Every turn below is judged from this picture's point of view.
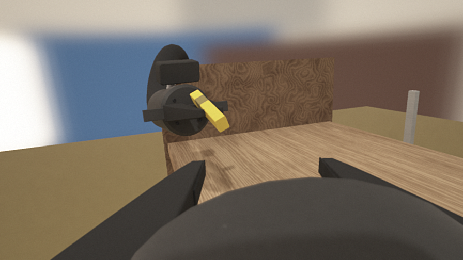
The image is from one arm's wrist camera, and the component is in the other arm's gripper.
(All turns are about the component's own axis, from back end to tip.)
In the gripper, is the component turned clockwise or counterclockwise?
counterclockwise
